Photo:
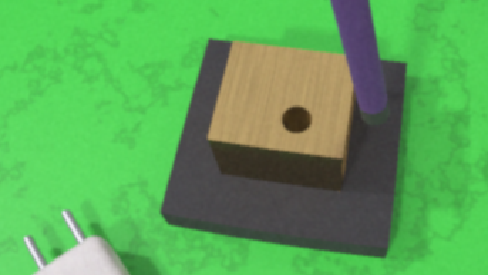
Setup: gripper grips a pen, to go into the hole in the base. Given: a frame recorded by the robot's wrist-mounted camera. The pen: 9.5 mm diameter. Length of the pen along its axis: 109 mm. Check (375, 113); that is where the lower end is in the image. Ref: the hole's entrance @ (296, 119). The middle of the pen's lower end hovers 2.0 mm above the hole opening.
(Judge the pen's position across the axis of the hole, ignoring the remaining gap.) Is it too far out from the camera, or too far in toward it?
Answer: Too far out from the camera, 1.5 mm.
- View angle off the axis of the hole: 27.2°
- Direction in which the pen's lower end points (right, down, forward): [0.15, 0.55, 0.83]
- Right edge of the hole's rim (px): (312, 119)
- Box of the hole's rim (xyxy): [281, 106, 312, 133]
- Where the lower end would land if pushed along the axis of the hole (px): (375, 116)
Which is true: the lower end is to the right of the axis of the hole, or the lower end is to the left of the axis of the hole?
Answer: Right
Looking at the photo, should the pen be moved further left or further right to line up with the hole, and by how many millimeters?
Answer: Further left, 26.6 mm
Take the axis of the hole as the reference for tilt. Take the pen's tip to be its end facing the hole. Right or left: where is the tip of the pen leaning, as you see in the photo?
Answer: right
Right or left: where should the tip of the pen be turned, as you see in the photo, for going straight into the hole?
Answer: left
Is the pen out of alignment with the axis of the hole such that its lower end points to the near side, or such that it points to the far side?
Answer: Far side
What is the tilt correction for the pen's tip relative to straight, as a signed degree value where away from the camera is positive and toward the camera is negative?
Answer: -3.6°
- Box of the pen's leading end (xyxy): [364, 103, 386, 124]
